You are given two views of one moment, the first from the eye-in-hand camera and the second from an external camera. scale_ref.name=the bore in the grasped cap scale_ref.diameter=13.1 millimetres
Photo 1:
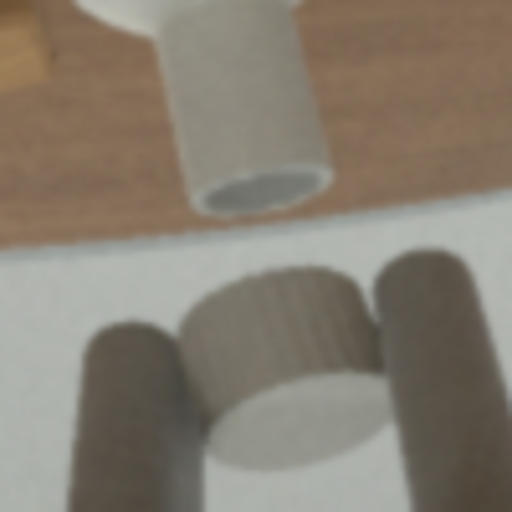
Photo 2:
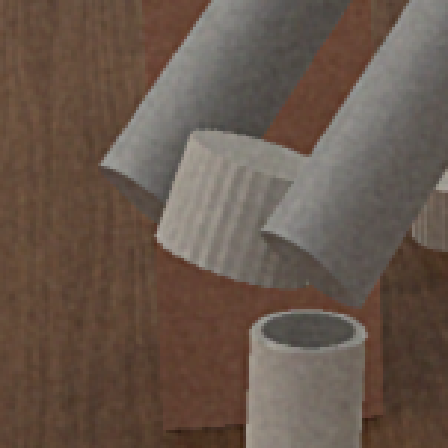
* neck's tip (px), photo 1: (263, 192)
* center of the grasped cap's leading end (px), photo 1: (269, 319)
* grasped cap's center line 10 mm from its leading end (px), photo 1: (300, 410)
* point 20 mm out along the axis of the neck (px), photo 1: (316, 407)
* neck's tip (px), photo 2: (308, 330)
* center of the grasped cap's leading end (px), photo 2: (232, 259)
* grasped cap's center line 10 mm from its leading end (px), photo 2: (262, 170)
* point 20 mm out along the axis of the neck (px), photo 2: (316, 153)
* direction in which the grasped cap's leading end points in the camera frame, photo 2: [-0.32, 0.95, -0.01]
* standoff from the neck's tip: 9.3 mm
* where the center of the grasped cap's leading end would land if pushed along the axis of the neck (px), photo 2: (228, 341)
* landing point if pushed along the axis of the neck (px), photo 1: (247, 225)
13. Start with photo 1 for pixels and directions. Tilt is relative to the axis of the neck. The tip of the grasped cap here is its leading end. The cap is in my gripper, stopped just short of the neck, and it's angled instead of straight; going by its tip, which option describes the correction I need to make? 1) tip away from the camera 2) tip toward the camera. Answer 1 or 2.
2
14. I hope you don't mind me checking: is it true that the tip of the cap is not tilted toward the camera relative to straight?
Yes
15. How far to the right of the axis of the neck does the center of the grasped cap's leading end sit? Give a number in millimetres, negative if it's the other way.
-2.0
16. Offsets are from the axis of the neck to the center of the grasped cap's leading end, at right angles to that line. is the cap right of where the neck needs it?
no
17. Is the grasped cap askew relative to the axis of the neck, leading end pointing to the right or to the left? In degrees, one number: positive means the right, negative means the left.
-4
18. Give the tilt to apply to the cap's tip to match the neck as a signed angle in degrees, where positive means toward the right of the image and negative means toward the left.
+4°
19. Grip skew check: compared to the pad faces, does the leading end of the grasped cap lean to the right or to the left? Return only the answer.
left
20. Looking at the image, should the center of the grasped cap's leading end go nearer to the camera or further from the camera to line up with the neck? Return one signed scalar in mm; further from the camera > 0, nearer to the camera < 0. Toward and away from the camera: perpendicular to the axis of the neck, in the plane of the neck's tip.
-9.1
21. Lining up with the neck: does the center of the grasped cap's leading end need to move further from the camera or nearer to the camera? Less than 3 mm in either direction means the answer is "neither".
nearer
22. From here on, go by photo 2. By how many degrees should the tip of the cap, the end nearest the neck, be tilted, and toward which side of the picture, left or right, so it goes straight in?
16° to the right
